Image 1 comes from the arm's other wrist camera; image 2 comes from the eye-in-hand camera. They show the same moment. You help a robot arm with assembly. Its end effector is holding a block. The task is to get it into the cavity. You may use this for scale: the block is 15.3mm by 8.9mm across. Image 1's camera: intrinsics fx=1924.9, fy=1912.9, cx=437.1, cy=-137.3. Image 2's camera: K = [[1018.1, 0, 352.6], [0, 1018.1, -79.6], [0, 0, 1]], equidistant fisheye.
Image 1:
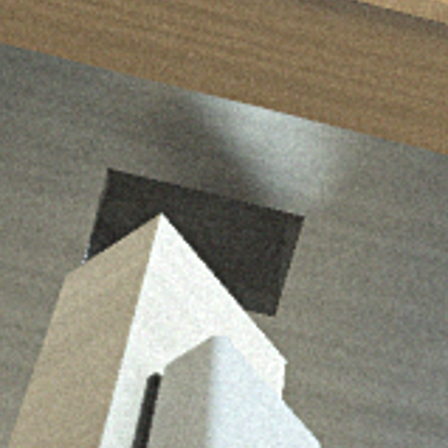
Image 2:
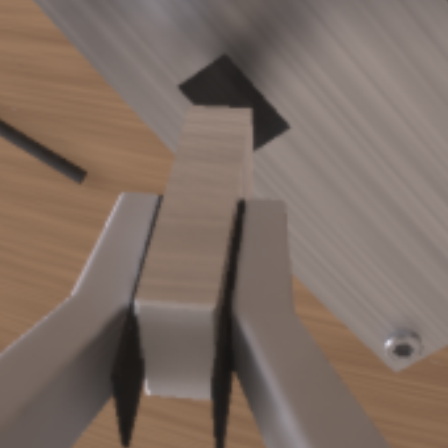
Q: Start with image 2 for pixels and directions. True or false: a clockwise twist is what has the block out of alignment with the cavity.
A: True
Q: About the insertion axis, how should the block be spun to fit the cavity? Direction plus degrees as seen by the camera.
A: CCW 38.9°
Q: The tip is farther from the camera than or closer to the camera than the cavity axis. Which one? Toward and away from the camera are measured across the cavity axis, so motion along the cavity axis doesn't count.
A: Farther
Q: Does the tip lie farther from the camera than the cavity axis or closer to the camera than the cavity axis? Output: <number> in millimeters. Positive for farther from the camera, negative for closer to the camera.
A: 1
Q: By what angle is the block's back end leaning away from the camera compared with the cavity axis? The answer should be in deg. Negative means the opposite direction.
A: 1.2
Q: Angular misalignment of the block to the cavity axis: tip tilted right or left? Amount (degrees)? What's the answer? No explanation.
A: Right, 0.6°
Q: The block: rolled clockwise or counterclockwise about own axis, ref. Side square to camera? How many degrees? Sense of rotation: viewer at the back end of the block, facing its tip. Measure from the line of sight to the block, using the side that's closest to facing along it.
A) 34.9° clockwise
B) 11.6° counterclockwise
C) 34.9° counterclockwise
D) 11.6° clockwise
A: B
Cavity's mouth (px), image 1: x=192, y=243
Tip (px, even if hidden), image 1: x=177, y=315
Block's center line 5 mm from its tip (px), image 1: x=169, y=351
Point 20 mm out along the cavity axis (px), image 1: x=161, y=389
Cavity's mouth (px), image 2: x=234, y=107
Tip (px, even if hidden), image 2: x=222, y=150
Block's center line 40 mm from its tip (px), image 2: x=181, y=341
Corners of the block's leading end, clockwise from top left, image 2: x=193, y=106, x=249, y=109, x=250, y=191, x=197, y=188
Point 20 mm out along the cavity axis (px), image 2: x=220, y=179
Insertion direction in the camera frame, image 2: [-0.01, -0.33, 0.94]
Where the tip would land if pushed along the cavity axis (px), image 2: x=230, y=110
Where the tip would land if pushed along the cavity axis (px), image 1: x=194, y=235
